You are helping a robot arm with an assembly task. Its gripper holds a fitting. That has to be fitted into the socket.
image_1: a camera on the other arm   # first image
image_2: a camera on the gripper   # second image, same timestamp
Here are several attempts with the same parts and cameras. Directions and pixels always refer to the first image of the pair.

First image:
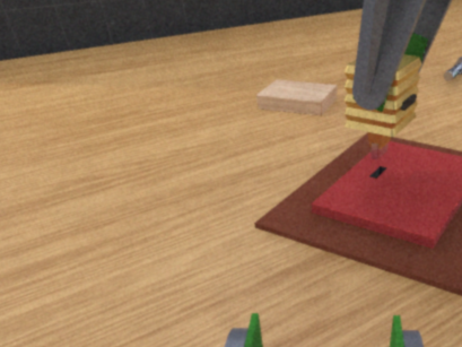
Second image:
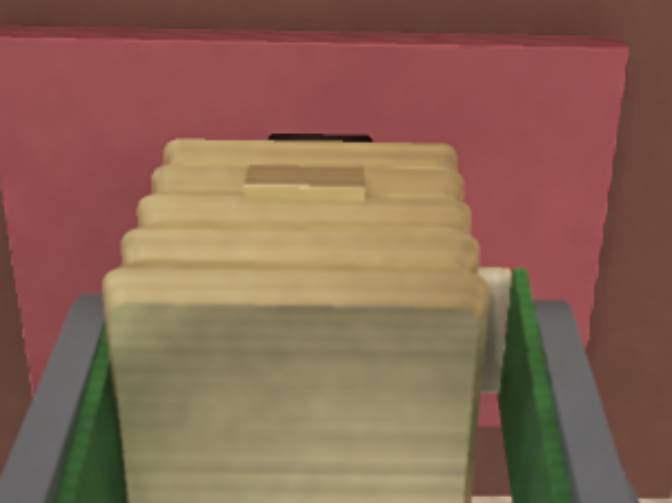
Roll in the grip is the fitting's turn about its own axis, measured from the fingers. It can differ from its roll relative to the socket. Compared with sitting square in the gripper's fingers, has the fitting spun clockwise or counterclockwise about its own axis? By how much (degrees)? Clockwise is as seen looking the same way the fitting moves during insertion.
0°
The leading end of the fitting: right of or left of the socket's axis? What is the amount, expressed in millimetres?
0.0 mm

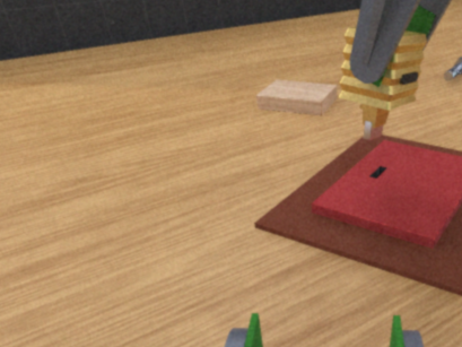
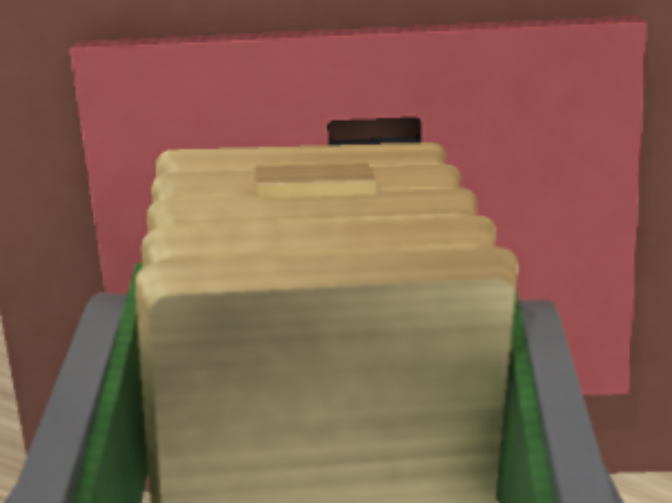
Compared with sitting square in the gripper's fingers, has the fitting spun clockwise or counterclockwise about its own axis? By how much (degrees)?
0°
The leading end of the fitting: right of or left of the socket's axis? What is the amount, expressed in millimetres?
left, 4.4 mm

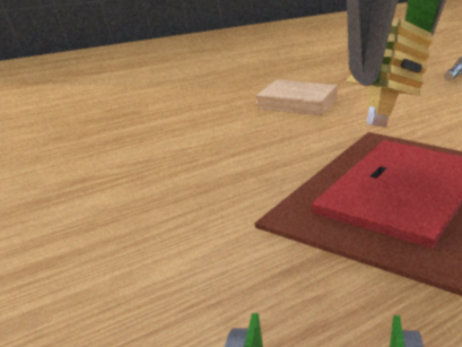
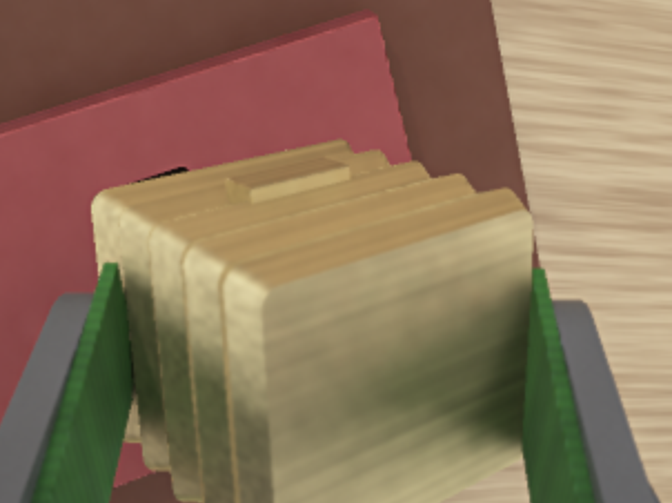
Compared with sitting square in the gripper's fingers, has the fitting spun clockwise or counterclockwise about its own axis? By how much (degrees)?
counterclockwise, 4°
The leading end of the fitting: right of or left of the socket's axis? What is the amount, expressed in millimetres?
left, 2.5 mm

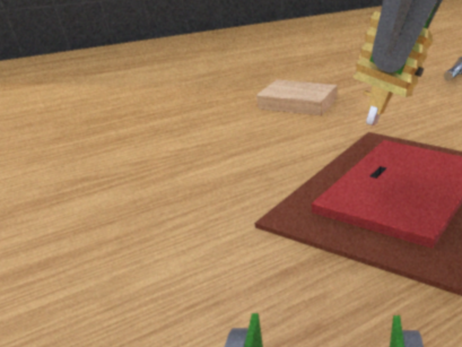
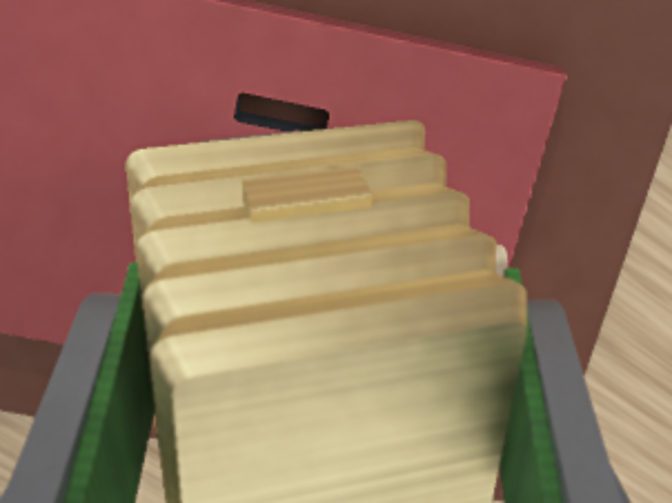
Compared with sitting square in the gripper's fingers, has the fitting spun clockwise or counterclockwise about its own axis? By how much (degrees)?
clockwise, 2°
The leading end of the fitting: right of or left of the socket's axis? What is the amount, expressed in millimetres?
left, 5.5 mm

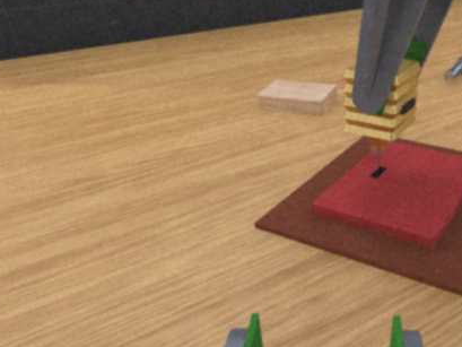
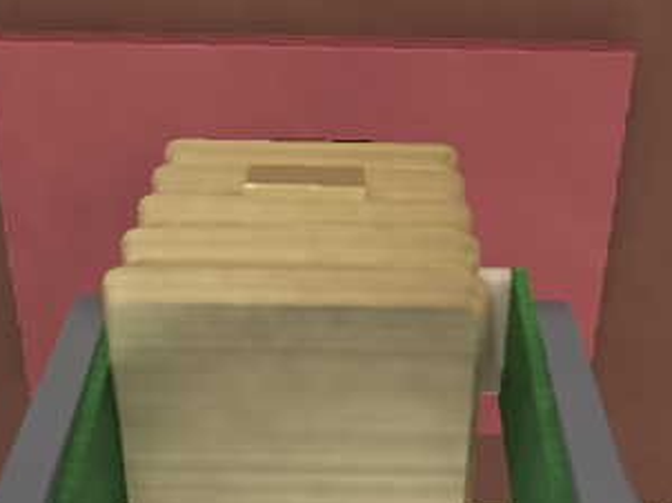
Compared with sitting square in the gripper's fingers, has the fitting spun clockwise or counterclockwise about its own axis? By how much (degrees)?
0°
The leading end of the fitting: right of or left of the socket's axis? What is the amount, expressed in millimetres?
left, 0.1 mm

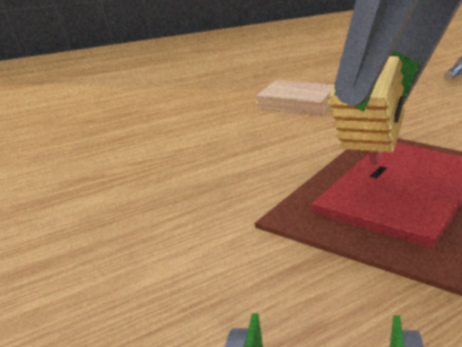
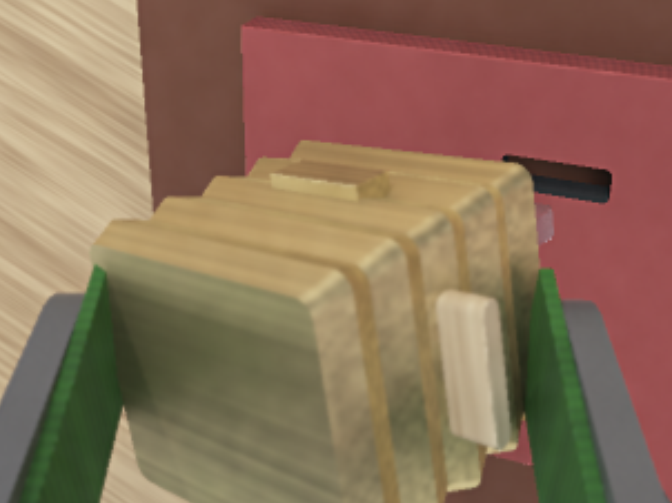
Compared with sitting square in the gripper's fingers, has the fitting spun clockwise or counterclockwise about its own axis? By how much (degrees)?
counterclockwise, 11°
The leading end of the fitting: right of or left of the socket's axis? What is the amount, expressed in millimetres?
left, 1.6 mm
